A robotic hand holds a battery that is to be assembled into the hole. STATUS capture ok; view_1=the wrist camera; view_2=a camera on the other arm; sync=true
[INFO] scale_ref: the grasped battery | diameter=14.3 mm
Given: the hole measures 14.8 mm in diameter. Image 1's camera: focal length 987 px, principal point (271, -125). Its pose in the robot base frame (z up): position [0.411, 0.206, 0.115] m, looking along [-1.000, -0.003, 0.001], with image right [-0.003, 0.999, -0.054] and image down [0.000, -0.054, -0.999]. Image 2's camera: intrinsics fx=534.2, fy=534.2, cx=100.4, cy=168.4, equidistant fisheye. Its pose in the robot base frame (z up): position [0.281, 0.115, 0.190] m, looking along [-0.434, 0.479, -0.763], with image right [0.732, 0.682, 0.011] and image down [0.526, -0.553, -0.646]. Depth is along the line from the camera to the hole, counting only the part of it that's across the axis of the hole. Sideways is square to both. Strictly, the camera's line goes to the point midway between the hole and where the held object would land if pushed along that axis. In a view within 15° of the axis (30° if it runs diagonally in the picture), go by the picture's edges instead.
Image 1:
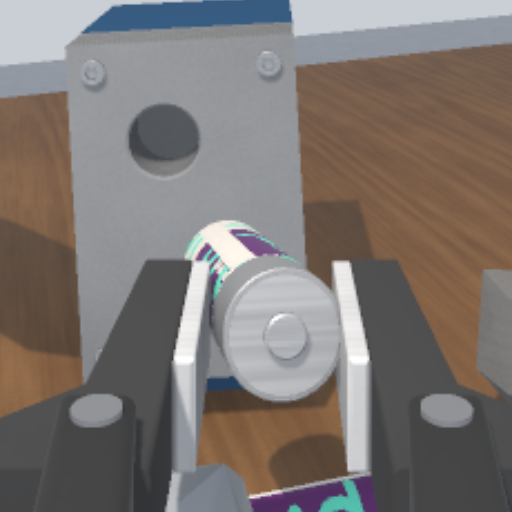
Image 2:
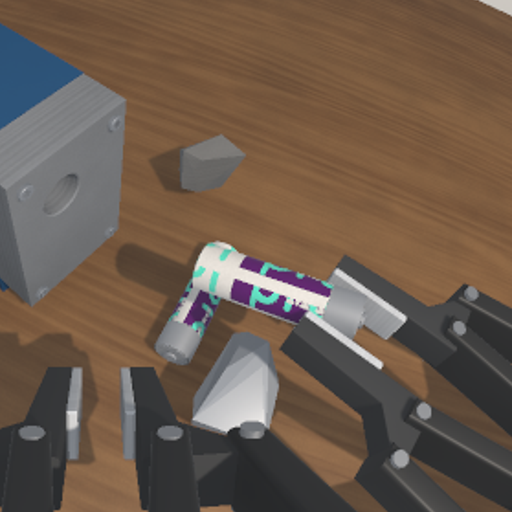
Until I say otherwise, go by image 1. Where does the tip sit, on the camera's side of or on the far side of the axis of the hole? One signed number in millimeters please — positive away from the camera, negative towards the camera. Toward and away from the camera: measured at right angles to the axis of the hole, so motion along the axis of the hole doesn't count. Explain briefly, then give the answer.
Image 1: tip at (226, 266), hole at (163, 141)
Image 2: tip at (201, 265), hole at (62, 195)
Let g be the gap along the axis, d the offset away from image 1's camera, and s the offset to the right in image 1
s ≈ 16.6 mm
In image 1 it looks 14.3 mm out along the axis: 0.28 g + 0.95 d - 0.13 s = 14.3
In image 2 it looks 45.8 mm out along the axis: 0.89 g + 0.33 d + 0.32 s = 45.8
Solving: g = 43.9 mm, d = 4.4 mm
Final answer: 4.4
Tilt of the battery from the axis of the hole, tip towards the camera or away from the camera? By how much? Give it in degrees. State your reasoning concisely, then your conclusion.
Tip at (226, 266)
50 mm back along its center line: (284, 334)
If it were straight, that would be at (206, 442)
The difference has a component of 114.2 px towards the camera
At about 8.84 px/mm, that's 114.2 / 8.84 = 12.9 mm
Its tail end leans asin(12.9 / 50) = 15° that way, so its tip points away from the camera
Final answer: Away, 15°
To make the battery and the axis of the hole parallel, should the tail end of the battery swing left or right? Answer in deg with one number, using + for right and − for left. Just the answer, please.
-7
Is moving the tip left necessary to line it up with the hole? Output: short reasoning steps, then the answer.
Tip at (226, 266), hole at (163, 141)
Gap along the axis ≈ 43.9 mm
Pushed straight in, it lands at (236, 182)
Its miss has a component of 80.3 px right
Scale that way ≈ 4.83 px/mm
Offset = 80.3 / 4.83 = 16.6 mm
Final answer: Yes
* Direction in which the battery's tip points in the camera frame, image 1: [-0.18, 0.22, 0.96]
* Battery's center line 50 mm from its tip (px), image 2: (359, 319)
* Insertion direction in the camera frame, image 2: [-0.73, -0.52, 0.43]
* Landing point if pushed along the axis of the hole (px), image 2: (95, 186)
